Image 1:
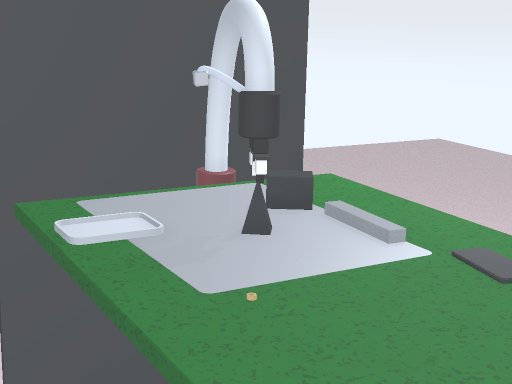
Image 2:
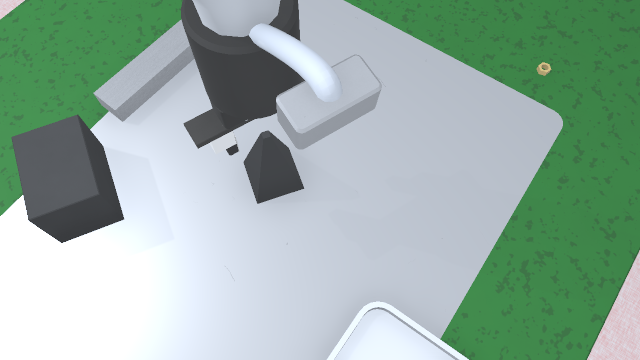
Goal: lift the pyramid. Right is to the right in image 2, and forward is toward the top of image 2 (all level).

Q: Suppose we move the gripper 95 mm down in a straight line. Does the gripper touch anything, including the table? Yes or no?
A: Yes
